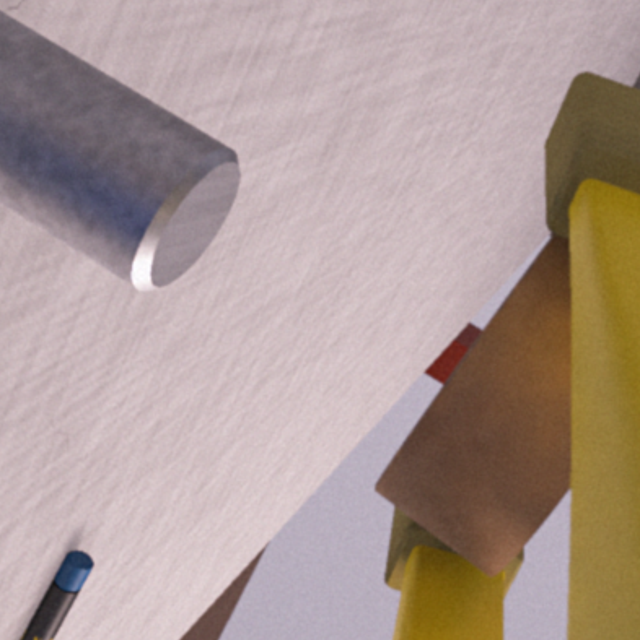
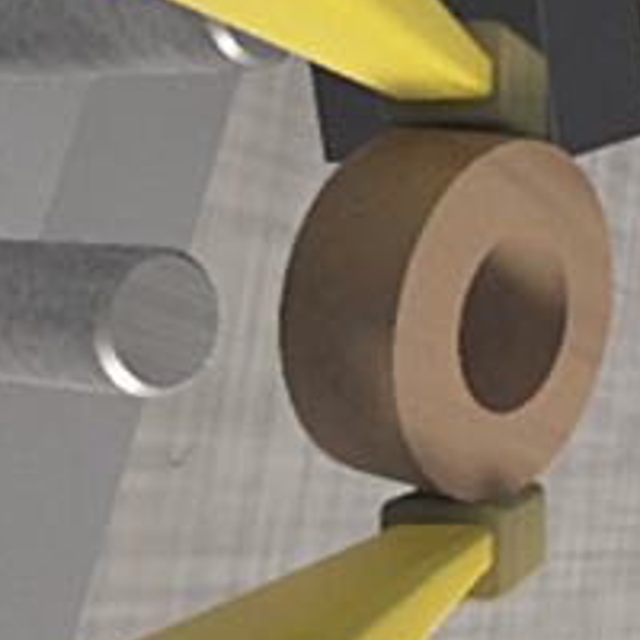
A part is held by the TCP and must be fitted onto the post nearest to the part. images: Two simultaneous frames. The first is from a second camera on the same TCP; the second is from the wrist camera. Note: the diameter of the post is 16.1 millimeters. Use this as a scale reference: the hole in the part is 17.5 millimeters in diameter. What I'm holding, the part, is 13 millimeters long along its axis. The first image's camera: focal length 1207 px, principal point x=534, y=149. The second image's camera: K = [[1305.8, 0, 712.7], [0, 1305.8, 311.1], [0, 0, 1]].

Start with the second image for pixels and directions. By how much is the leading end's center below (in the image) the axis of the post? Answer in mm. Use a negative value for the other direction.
-3.9
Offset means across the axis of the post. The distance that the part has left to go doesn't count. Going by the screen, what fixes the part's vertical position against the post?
Bring it lower
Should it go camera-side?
Yes.
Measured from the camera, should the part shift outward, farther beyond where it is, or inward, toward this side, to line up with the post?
Inward
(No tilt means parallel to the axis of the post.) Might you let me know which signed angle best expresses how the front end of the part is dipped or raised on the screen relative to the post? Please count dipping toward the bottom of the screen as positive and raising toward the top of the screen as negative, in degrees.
-6°
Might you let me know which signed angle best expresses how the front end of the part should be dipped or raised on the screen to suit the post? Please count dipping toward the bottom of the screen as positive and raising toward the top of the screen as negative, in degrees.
+6°
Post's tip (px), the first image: x=196, y=224
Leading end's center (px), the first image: x=482, y=337
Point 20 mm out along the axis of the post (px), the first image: x=370, y=330
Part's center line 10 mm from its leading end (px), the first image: x=567, y=399
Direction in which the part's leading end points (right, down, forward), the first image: [-0.81, -0.58, 0.08]
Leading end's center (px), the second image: x=406, y=300
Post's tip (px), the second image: x=166, y=322
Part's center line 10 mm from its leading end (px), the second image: x=489, y=317
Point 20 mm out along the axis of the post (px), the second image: x=309, y=333
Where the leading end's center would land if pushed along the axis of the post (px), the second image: x=192, y=287
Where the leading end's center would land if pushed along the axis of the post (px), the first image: x=225, y=183
